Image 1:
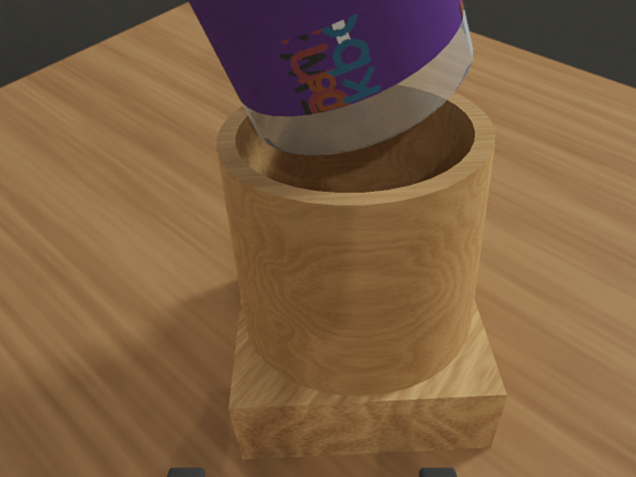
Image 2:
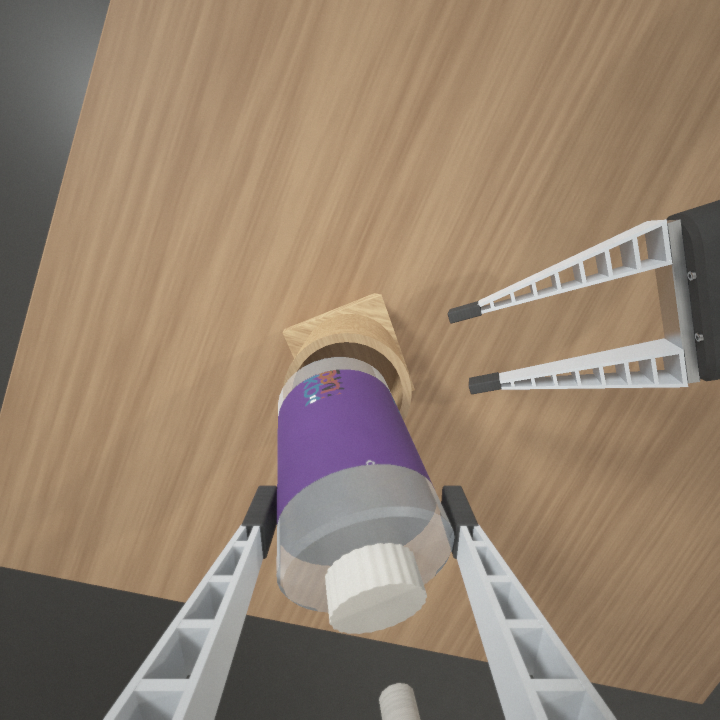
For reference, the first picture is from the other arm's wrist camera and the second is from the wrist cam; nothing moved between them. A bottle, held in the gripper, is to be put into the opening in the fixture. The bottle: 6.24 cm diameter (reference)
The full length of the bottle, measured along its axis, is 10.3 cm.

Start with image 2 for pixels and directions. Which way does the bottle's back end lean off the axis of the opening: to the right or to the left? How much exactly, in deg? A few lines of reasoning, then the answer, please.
Leading end at [334, 402]
50 mm back along its center line: [349, 473]
If it were straight, that would be at [326, 451]
The difference has a component of 26.7 px to the right
At about 2.31 px/mm, that's 26.7 / 2.31 = 11.6 mm
Its back end leans asin(11.6 / 50) = 13° that way, so its leading end points to the left
Final answer: Right, 13 degrees
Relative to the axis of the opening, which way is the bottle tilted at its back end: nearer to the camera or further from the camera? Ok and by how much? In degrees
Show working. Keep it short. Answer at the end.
Leading end at [334, 402]
50 mm back along its center line: [349, 473]
If it were straight, that would be at [326, 451]
The difference has a component of 22.6 px further from the camera
At about 2.0 px/mm, that's 22.6 / 2.0 = 11.3 mm
Its back end leans asin(11.3 / 50) = 13° that way, so its leading end points nearer to the camera
Final answer: Further, 13 degrees
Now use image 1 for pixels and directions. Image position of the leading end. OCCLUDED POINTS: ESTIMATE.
[360, 86]
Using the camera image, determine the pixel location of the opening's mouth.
[353, 129]
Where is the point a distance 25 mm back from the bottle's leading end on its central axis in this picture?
[329, 3]
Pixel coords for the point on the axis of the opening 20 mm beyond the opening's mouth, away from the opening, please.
[352, 59]
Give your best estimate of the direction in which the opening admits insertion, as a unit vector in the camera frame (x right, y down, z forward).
[0.06, 0.80, 0.59]
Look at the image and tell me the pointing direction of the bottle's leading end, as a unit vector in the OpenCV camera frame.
[0.36, 0.69, 0.63]
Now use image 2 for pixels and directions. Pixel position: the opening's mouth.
[347, 395]
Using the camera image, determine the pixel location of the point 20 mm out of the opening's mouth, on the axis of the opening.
[346, 410]
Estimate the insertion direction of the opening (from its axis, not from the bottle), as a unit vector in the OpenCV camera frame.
[0.00, -0.29, 0.96]
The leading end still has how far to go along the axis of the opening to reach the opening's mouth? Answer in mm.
9.6 mm
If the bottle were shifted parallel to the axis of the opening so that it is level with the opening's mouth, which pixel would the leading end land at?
[335, 395]
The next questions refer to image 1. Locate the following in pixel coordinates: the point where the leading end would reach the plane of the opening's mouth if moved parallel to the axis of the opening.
[360, 118]
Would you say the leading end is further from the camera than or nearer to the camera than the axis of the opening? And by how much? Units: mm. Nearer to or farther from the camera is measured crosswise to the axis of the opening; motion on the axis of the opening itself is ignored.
Further, 6.6 mm
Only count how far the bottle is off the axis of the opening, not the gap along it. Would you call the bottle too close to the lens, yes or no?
No
